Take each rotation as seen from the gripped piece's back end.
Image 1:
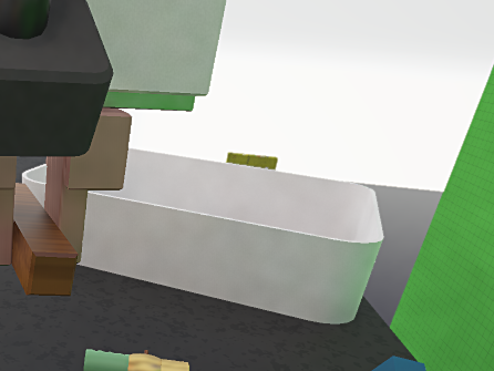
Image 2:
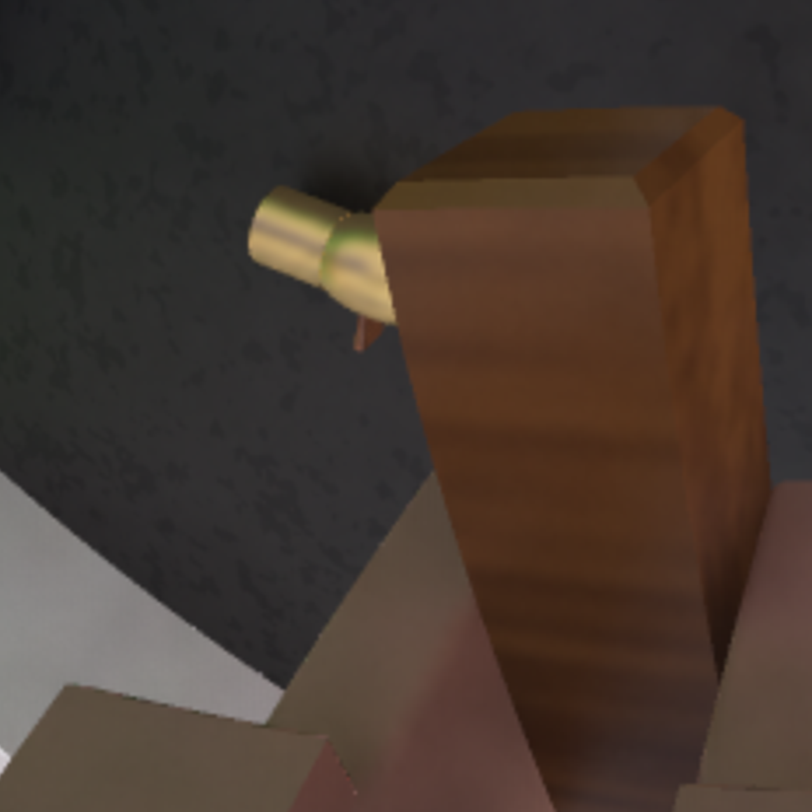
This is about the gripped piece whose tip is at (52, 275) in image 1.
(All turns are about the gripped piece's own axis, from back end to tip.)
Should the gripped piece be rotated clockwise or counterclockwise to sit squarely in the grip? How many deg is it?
4° clockwise

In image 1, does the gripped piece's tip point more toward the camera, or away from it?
Toward
